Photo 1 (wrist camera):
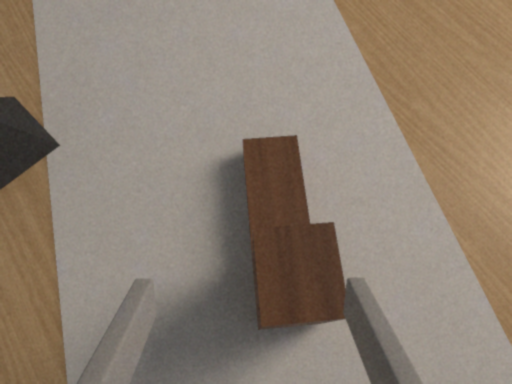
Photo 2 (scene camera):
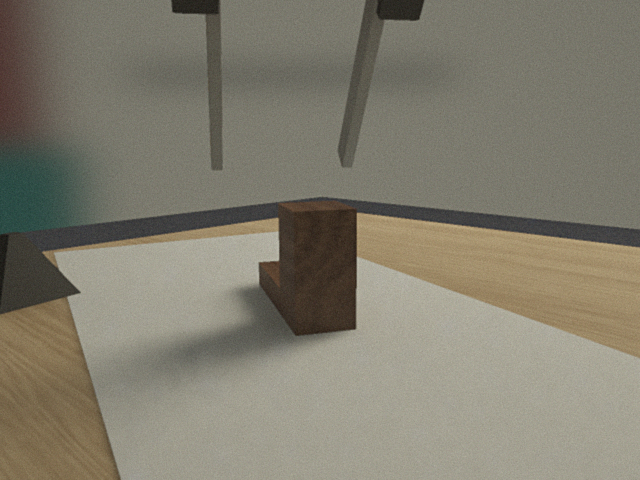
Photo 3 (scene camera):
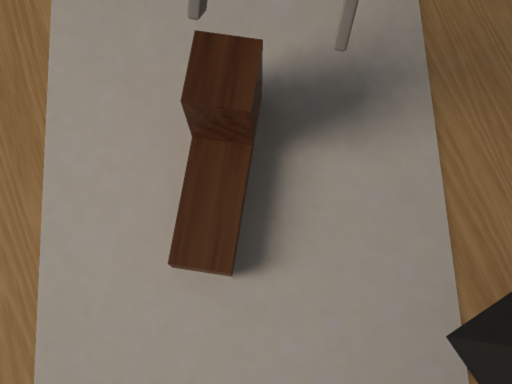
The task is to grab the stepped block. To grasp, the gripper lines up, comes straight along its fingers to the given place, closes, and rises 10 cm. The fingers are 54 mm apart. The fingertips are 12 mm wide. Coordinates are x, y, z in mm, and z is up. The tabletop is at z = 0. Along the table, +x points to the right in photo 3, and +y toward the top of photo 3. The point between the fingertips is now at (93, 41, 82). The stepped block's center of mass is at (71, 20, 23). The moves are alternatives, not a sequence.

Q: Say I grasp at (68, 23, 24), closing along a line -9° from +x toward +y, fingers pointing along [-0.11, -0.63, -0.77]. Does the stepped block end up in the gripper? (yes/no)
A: yes

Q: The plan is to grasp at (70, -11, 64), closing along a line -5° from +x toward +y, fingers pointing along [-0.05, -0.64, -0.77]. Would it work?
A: No.

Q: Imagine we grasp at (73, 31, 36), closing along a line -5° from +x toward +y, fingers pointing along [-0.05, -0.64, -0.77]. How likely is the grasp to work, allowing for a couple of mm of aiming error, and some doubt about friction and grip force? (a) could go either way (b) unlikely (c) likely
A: c

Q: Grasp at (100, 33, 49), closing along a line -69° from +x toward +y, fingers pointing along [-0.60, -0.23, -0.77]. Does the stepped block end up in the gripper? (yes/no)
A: no

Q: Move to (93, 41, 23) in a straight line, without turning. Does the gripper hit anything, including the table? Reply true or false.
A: true

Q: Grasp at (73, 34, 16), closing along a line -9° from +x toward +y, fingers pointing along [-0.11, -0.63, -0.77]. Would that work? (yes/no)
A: yes

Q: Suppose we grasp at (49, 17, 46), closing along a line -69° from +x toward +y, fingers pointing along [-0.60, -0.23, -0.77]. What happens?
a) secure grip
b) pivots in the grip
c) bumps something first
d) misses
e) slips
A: e

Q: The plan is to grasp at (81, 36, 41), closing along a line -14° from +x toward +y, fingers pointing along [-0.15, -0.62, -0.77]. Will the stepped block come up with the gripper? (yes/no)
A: yes

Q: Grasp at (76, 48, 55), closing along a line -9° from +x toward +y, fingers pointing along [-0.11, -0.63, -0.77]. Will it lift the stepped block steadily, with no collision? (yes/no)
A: yes

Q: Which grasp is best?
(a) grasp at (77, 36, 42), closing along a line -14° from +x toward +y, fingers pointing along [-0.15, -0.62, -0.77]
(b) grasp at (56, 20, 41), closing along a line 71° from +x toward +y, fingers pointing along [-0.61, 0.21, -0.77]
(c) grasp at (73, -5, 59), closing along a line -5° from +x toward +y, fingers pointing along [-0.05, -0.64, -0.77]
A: (a)
